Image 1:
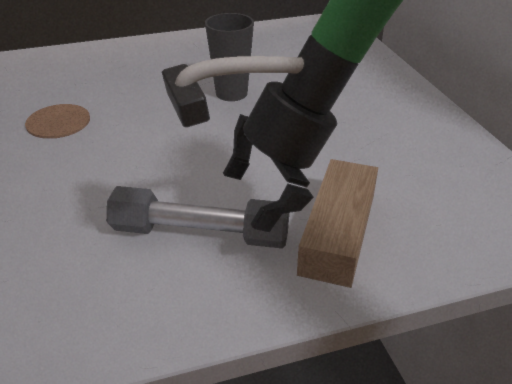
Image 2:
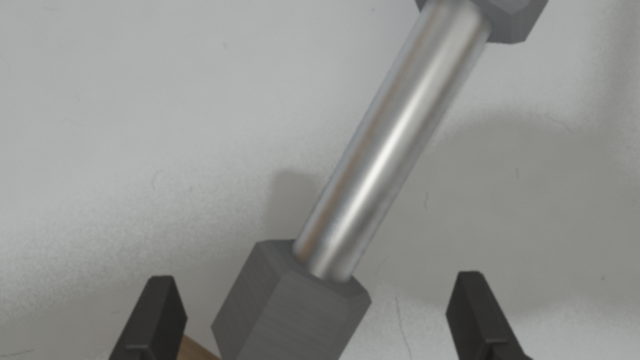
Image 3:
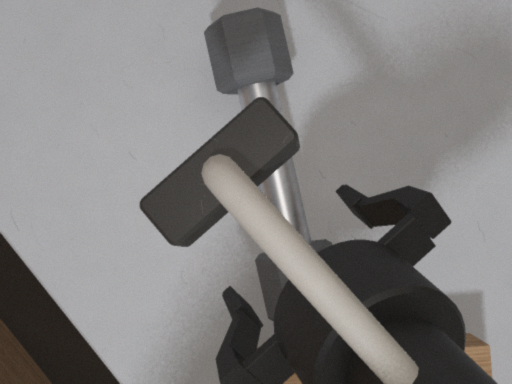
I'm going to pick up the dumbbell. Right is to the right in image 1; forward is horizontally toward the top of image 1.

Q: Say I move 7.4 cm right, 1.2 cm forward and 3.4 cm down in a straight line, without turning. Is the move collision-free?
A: No.
